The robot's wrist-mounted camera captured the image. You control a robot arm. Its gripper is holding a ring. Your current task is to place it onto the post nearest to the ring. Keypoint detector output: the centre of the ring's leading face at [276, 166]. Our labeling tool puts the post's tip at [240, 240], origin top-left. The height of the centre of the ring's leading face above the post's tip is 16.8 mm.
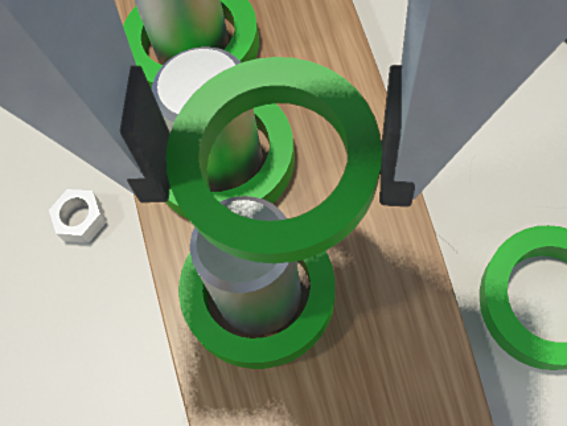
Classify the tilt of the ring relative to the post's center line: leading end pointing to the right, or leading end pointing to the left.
Right
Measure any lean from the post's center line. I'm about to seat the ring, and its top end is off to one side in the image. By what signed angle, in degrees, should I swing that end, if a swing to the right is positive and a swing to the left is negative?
2°
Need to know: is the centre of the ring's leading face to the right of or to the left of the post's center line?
Right
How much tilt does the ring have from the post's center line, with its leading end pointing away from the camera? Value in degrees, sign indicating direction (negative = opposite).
6
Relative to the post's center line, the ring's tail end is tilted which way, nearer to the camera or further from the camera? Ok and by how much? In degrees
Nearer, 6°
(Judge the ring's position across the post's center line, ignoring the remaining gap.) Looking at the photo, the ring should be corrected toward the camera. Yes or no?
Yes
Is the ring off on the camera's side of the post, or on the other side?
the other side
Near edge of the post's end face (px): [250, 281]
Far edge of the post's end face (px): [231, 201]
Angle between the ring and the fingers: 8°
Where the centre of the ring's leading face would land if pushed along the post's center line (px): [281, 194]
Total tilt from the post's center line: 6°
